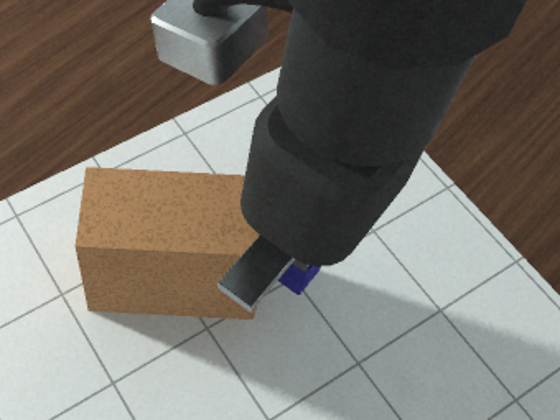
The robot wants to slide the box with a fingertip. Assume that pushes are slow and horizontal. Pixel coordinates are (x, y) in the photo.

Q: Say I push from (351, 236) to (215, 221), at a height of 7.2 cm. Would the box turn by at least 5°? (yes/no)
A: no
